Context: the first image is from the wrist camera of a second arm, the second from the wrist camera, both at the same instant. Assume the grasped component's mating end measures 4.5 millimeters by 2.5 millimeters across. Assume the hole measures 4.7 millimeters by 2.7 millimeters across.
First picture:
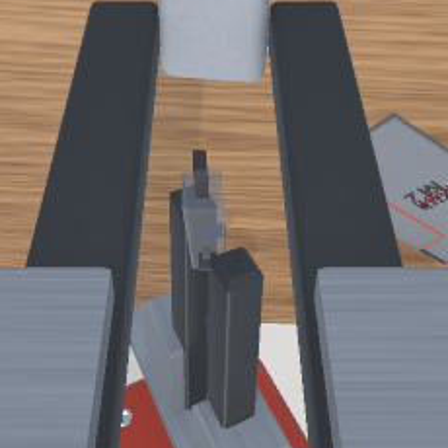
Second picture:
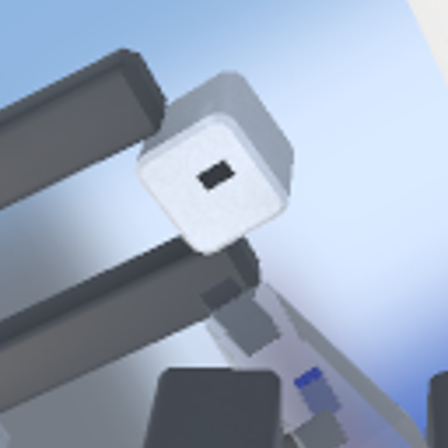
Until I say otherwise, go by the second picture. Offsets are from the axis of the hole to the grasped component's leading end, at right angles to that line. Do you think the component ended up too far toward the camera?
No
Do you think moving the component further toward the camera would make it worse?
No
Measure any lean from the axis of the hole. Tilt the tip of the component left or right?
Right
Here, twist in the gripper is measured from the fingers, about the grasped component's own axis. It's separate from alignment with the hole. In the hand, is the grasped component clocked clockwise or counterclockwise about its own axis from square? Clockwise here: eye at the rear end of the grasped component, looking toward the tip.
counterclockwise
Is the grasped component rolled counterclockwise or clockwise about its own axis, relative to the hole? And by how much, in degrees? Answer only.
clockwise, 7°
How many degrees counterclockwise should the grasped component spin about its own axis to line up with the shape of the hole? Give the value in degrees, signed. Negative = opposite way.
7
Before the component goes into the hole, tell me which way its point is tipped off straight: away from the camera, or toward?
Away
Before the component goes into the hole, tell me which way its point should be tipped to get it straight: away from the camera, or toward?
Toward
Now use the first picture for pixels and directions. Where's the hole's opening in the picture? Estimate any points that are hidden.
(224, 52)
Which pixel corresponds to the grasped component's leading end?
(199, 160)
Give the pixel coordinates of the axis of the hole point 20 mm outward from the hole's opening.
(222, 142)
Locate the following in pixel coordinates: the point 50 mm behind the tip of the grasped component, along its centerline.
(208, 246)
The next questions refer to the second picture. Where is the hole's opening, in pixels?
(215, 175)
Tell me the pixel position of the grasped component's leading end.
(219, 294)
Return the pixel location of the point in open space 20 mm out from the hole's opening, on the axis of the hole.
(199, 247)
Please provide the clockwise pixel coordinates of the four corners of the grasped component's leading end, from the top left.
(198, 295), (230, 275), (239, 292), (208, 312)
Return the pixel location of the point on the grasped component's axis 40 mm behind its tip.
(332, 417)
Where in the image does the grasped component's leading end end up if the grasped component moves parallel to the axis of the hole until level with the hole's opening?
(237, 199)
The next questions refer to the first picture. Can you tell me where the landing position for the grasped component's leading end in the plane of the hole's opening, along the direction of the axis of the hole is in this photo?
(199, 49)
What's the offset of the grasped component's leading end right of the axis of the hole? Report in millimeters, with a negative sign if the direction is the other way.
-4
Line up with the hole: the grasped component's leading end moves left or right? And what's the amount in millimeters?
right, 4 mm
